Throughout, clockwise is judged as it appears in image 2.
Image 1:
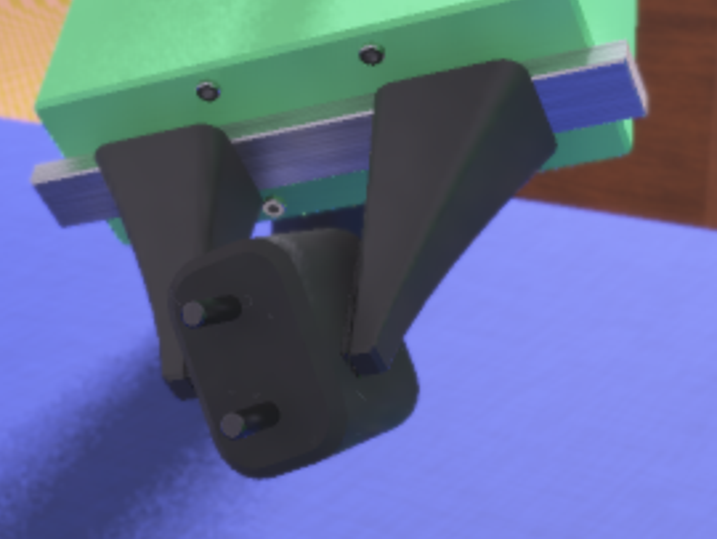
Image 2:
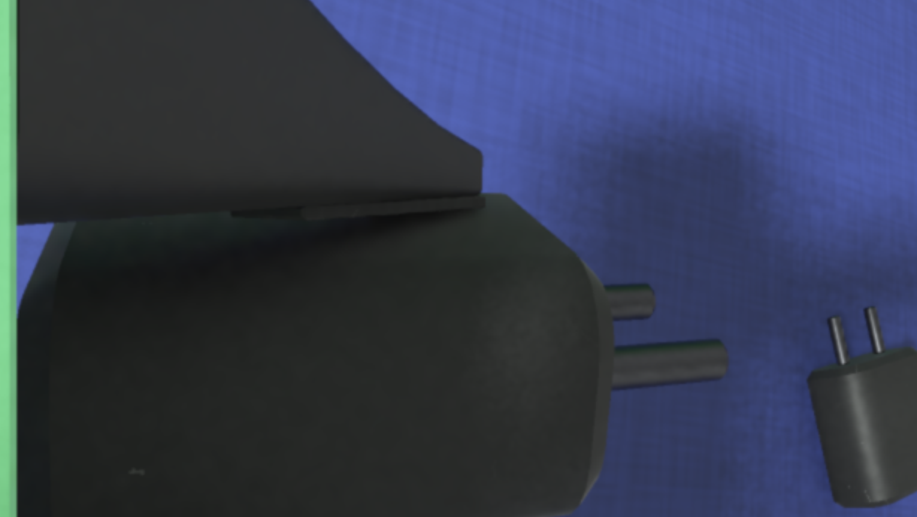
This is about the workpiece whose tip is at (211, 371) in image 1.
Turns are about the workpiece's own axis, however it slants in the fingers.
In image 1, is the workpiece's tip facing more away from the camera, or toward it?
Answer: Toward

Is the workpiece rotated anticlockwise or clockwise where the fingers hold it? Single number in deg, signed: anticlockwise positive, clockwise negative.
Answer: -11
